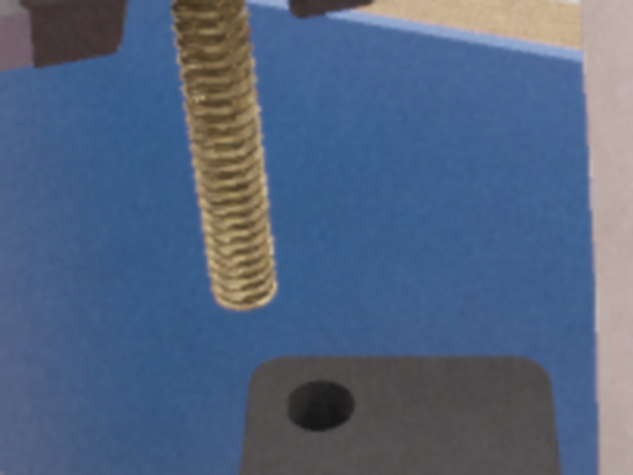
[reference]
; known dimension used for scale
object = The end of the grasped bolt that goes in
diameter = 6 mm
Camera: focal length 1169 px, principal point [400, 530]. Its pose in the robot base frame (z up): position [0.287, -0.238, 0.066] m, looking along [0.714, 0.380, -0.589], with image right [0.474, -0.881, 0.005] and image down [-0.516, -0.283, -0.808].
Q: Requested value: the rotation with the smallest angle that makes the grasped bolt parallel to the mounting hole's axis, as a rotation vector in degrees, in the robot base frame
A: [1, -2, 0]
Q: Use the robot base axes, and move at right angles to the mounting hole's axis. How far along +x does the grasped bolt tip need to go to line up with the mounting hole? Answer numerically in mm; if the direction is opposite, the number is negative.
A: -5
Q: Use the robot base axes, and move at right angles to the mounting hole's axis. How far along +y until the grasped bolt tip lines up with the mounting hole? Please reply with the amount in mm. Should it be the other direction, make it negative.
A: -11
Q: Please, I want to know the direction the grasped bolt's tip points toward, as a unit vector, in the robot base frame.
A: [0.22, 0.11, -0.97]
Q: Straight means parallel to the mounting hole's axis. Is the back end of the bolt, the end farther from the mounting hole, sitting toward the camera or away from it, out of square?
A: Away from it
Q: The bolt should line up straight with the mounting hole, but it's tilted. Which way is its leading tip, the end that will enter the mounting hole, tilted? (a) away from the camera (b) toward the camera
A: b
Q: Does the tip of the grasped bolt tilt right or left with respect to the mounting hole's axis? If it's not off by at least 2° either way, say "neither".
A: neither
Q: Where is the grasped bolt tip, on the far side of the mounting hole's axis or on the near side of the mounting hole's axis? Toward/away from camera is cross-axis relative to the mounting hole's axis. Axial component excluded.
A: far side
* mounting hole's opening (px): [320, 405]
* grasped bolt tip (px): [244, 292]
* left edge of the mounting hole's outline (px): [285, 409]
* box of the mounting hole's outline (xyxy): [285, 380, 354, 431]
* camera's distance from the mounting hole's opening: 10.9 cm
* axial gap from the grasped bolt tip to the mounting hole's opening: 5 mm
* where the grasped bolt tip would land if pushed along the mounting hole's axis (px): [250, 334]
